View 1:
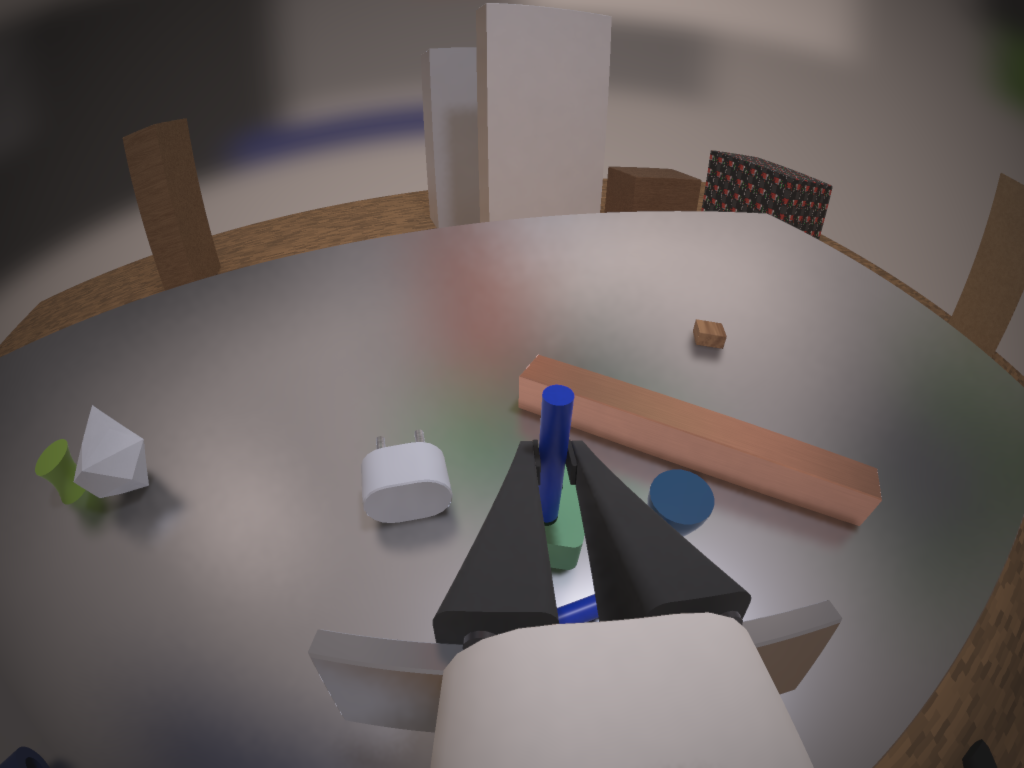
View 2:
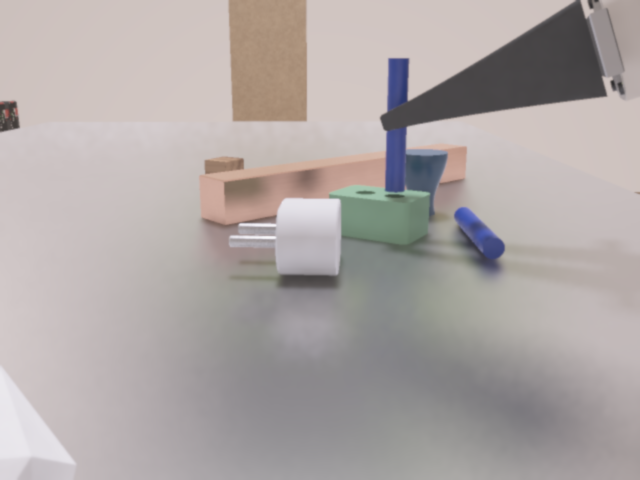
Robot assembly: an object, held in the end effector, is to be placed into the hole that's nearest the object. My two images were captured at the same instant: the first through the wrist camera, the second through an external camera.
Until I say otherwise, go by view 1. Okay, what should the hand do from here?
It's lined up and straight, so slide it straight in.
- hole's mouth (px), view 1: (545, 515)
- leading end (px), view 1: (546, 512)
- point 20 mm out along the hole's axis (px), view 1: (549, 484)
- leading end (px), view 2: (394, 190)
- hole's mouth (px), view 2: (394, 195)
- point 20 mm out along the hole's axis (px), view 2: (395, 152)
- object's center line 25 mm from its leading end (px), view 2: (396, 136)
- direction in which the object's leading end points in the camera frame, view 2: [0.00, 0.96, 0.27]
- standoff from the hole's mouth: 2 mm
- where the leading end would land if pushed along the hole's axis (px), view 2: (394, 195)
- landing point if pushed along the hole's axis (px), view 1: (545, 515)
